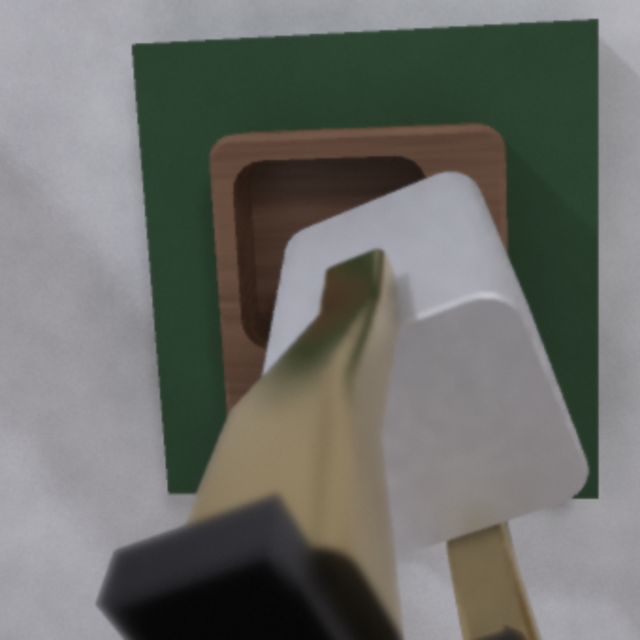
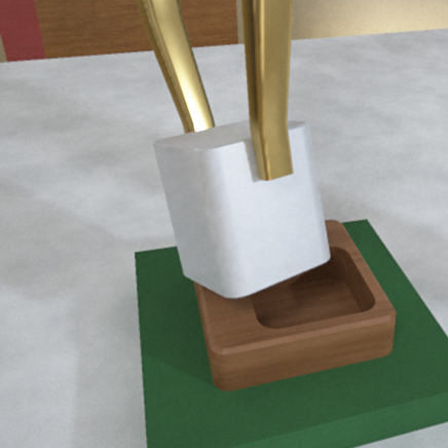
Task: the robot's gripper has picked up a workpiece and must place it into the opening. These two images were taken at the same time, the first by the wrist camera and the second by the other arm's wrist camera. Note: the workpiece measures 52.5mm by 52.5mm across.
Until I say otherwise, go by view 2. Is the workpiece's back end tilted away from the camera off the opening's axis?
Yes

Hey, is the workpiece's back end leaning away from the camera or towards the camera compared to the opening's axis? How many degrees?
Away, 14.6°

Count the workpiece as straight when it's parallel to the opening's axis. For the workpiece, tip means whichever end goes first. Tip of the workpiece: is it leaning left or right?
Right.

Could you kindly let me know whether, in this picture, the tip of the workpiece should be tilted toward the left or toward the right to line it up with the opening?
The tip should be tilted toward the left.

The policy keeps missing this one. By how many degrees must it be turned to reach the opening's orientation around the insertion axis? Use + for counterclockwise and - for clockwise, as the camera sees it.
-20.8°
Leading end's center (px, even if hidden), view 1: (409, 285)
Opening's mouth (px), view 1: (332, 255)
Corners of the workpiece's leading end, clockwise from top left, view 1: (278, 241), (465, 164), (534, 328), (360, 392)
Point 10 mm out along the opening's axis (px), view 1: (326, 262)
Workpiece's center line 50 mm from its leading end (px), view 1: (423, 403)
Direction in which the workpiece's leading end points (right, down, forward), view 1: [0.00, -0.41, 0.91]
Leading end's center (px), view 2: (256, 266)
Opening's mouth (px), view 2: (306, 283)
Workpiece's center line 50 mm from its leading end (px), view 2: (235, 158)
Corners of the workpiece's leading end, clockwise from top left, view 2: (180, 273), (274, 238), (335, 258), (233, 301)
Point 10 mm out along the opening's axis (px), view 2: (306, 265)
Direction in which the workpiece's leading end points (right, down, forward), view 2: [0.13, 0.95, 0.28]
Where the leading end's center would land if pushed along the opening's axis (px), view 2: (257, 282)
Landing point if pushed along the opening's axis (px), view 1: (411, 278)
